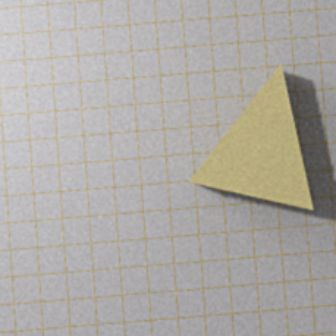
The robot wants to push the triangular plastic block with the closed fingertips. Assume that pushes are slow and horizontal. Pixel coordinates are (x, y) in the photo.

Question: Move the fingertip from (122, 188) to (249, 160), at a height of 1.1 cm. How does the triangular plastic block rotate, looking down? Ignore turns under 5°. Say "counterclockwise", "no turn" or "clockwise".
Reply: counterclockwise
